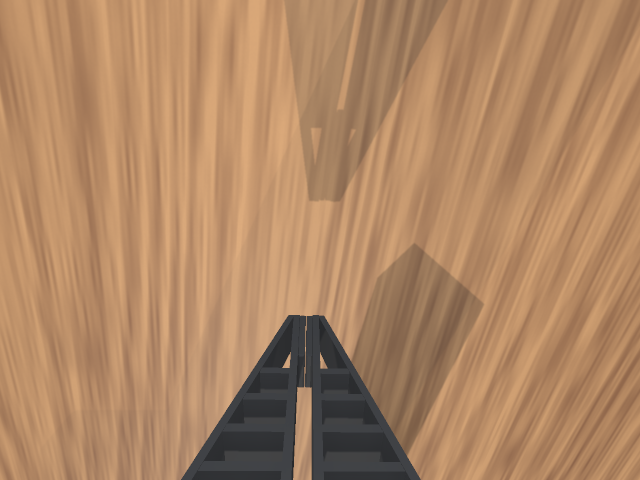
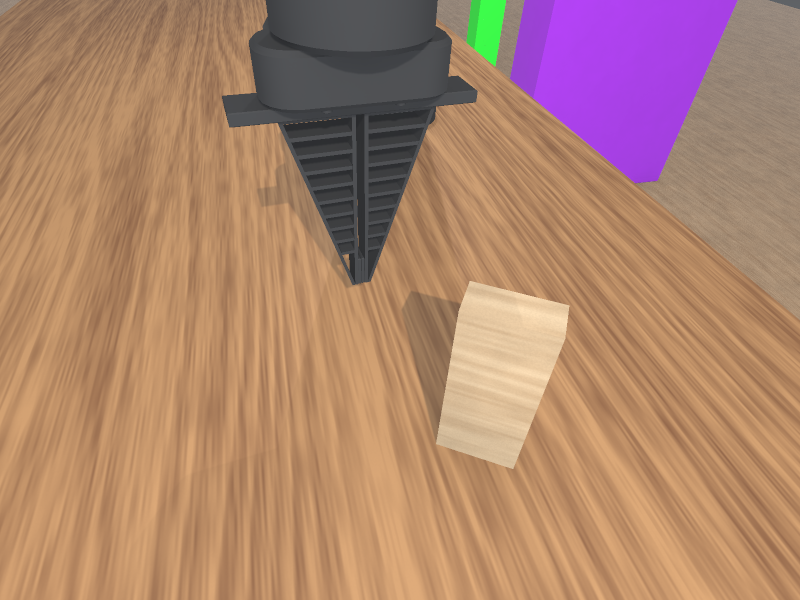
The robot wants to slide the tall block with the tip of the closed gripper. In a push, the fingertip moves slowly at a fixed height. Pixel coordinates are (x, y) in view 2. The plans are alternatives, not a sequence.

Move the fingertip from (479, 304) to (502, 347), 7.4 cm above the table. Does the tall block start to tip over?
Yes

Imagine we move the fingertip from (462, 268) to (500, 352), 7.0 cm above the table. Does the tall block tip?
Yes
